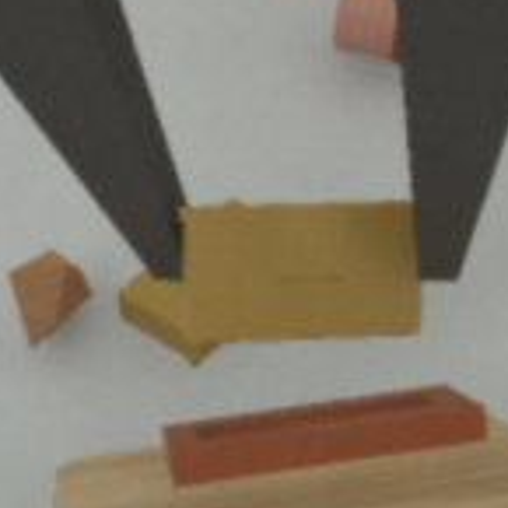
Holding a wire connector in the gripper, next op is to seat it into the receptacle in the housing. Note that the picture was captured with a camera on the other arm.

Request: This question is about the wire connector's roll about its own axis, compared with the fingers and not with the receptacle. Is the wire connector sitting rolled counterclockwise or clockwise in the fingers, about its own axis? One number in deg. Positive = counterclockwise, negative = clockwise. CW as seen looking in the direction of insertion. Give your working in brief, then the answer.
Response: Across its leading end, its midline runs from (186, 340) to (414, 331)
Square in the fingers, that would run from (191, 334) to (419, 338)
So it's rolled about 22° counterclockwise
=> 22

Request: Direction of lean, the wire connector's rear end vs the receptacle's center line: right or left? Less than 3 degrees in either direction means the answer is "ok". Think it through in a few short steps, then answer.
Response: Leading end at (301, 336)
20 mm back along its center line: (301, 214)
If it were straight, that would be at (289, 215)
The difference has a component of 12.6 px right
At about 6.14 px/mm, that's 12.6 / 6.14 = 2.1 mm
Its rear end leans asin(2.1 / 20) = 6° that way, so its leading end points left
=> right
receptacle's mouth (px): (315, 416)
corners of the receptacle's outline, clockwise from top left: (195, 428), (424, 394), (440, 404), (200, 440)
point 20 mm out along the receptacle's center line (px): (303, 295)
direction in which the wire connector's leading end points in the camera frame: [0.03, 0.97, 0.25]
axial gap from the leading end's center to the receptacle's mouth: 12.4 mm
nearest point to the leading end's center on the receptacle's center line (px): (308, 342)
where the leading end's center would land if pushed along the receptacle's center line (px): (309, 407)
